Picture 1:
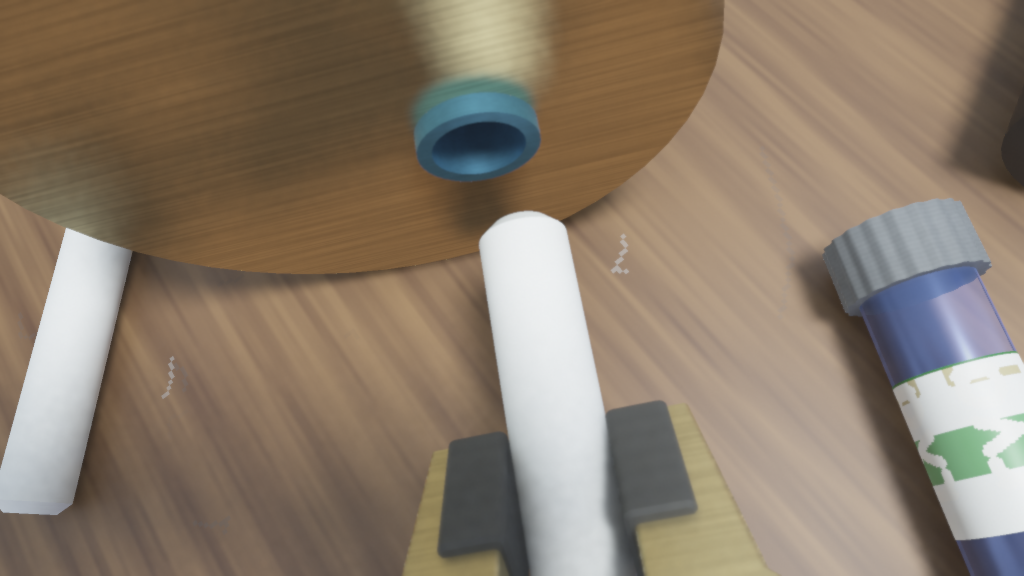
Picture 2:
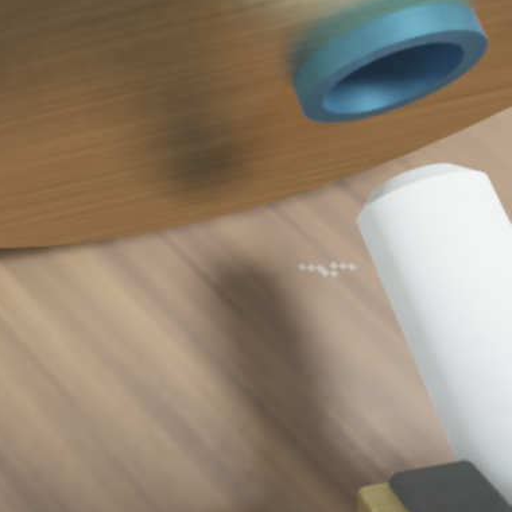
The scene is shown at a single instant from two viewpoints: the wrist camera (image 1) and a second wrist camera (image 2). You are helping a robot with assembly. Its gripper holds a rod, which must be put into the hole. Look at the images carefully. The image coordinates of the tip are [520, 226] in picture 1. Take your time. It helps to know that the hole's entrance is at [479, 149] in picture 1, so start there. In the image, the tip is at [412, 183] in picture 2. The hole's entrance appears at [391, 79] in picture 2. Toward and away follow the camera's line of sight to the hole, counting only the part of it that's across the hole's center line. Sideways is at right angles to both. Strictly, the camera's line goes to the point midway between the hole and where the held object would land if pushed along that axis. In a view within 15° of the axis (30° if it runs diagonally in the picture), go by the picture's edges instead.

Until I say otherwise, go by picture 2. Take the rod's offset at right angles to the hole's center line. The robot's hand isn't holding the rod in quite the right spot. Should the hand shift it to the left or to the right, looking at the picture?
It should shift it to the right.
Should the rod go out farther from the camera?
No
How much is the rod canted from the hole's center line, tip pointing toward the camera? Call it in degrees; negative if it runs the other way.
-2
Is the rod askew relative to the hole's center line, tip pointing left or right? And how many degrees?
Left, 1°
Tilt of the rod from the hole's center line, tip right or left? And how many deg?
Left, 1°
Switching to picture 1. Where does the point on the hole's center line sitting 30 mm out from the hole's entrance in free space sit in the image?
[517, 374]
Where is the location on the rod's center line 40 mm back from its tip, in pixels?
[576, 531]
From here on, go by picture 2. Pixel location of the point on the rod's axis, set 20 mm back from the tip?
[497, 371]
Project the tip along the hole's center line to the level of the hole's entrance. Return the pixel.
[385, 118]
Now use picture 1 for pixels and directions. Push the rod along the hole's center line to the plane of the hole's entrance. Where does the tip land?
[511, 178]
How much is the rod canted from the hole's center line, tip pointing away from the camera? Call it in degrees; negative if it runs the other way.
2
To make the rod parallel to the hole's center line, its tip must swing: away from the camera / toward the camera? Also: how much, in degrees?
Toward, 2°
